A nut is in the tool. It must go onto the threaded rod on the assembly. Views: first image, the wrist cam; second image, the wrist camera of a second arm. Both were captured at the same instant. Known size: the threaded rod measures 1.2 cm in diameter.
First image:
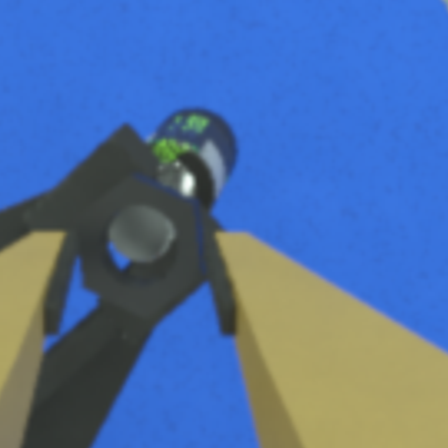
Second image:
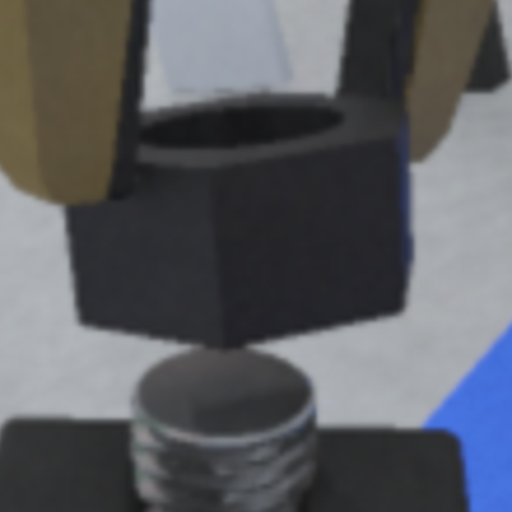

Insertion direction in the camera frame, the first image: [0.21, -0.06, 0.98]
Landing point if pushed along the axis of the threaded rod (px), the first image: (152, 229)
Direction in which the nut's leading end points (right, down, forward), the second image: [0.09, 0.91, 0.40]
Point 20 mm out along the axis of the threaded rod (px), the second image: (224, 77)
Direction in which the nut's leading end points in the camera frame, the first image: [0.13, 0.14, 0.98]
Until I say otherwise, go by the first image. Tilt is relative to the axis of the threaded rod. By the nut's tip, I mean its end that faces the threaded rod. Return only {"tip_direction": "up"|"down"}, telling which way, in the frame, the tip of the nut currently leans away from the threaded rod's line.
{"tip_direction": "down"}
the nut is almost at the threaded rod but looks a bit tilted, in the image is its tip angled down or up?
its tip is angled down.
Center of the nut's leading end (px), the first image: (146, 239)
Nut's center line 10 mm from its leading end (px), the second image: (238, 129)
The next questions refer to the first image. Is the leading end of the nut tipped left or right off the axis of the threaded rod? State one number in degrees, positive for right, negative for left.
-4
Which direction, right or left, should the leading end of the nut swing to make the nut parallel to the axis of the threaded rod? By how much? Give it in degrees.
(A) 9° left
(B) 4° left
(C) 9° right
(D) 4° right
D
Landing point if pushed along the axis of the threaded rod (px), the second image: (250, 373)
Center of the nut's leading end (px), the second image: (251, 294)
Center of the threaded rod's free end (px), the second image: (223, 390)
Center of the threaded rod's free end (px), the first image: (138, 230)
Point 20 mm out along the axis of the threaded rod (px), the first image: (110, 269)
